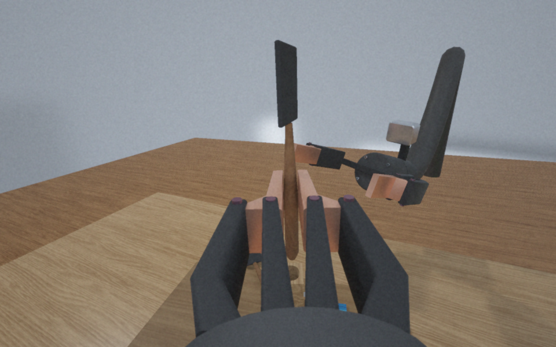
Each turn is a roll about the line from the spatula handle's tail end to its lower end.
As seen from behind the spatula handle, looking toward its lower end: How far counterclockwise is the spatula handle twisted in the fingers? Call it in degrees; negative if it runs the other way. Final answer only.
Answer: -18
